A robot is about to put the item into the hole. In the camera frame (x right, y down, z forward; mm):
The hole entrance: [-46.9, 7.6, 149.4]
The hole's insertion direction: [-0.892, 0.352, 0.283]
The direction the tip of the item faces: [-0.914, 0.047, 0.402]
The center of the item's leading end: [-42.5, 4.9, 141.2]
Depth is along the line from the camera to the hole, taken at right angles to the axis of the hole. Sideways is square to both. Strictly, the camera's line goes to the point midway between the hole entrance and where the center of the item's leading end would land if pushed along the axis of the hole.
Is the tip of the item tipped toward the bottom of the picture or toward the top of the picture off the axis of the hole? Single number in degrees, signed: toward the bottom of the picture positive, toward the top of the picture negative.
-16.2

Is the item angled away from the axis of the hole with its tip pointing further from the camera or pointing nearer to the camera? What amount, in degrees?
Further, 9.9°

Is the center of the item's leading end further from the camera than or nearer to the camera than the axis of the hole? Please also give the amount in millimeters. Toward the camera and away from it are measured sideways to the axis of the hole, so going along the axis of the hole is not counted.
Nearer, 6.4 mm
